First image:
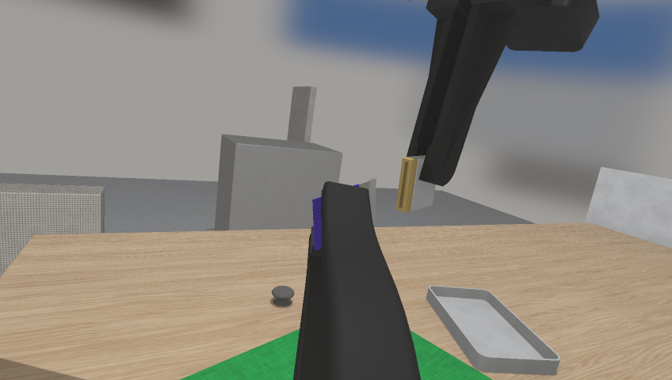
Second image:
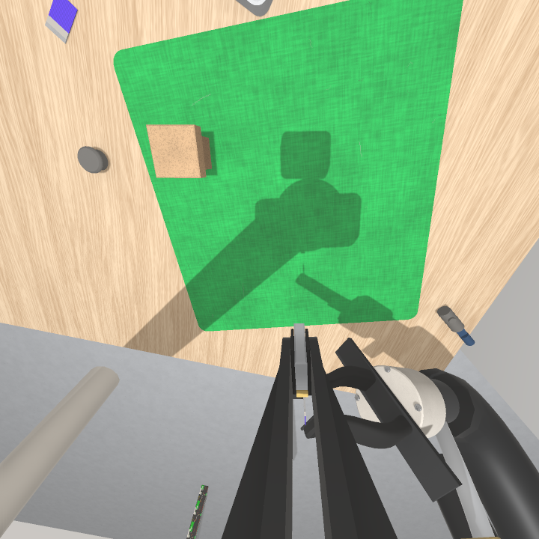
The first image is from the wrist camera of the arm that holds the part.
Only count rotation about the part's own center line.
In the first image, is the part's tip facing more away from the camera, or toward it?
Away
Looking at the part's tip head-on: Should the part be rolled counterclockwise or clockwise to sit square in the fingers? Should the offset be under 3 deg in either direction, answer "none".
Counterclockwise
